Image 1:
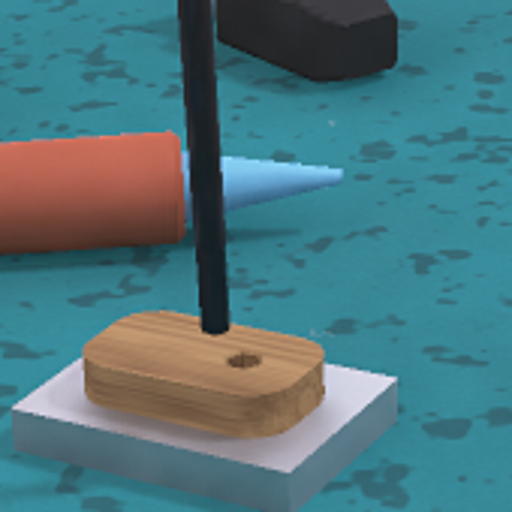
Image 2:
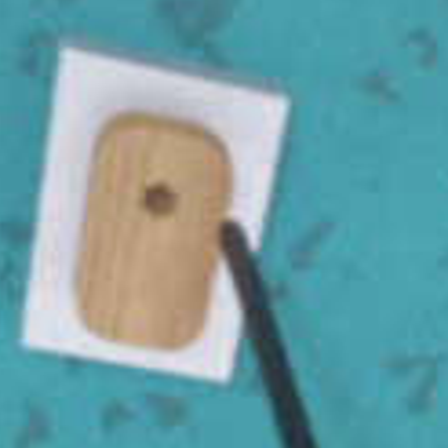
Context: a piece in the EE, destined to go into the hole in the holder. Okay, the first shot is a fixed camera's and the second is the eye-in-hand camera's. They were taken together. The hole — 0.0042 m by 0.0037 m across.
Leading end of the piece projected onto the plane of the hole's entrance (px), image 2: (225, 205)

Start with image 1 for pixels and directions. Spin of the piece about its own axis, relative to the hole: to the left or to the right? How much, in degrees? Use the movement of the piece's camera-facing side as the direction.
Can't tell exactly from this view: somewhere between 16° left and 13° right. I'd look again from closer, or from another side.
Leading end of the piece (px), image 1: (216, 329)

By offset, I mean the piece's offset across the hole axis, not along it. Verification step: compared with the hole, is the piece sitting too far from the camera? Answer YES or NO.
NO

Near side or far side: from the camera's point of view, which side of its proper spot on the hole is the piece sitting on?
Near side
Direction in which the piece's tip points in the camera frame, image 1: [0.10, 0.83, 0.54]
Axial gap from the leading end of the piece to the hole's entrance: 6.9 mm

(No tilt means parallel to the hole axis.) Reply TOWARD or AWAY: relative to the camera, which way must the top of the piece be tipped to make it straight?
AWAY
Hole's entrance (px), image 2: (159, 201)
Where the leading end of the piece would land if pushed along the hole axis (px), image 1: (218, 388)
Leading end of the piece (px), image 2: (231, 231)
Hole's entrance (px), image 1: (244, 359)
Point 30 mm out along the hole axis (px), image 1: (235, 98)
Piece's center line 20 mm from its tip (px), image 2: (257, 313)
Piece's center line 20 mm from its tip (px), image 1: (204, 154)
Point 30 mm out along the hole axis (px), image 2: (176, 321)

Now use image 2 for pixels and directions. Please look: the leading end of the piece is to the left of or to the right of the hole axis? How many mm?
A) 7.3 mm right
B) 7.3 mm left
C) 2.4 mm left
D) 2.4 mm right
A

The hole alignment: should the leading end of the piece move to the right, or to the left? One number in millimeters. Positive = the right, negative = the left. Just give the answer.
-7.3
